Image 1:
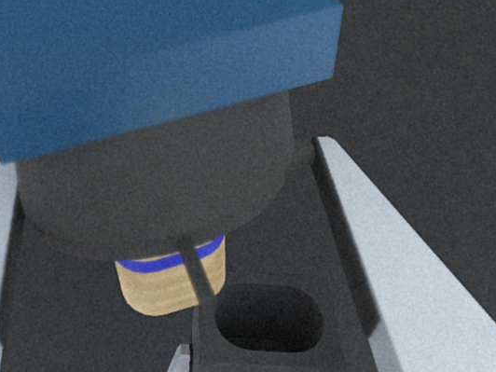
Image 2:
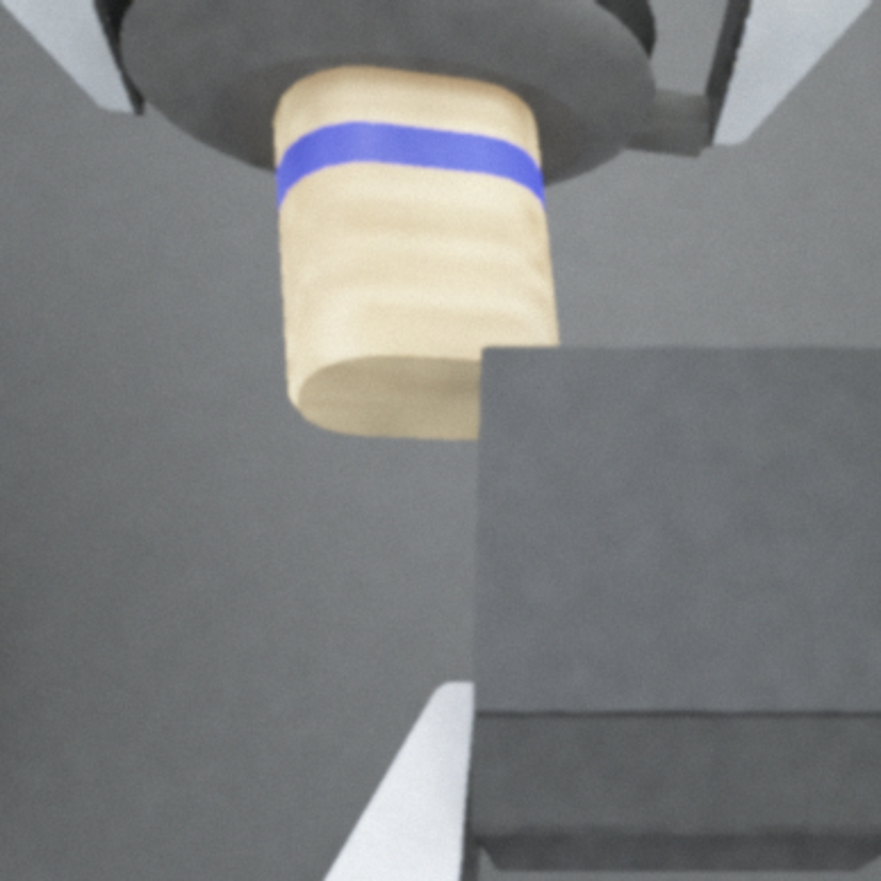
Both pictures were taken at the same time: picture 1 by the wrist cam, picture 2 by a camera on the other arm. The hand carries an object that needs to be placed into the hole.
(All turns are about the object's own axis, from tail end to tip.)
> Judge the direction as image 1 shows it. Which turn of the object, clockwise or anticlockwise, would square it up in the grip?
clockwise
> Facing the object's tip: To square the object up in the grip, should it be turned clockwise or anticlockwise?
anticlockwise
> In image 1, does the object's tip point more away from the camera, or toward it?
away
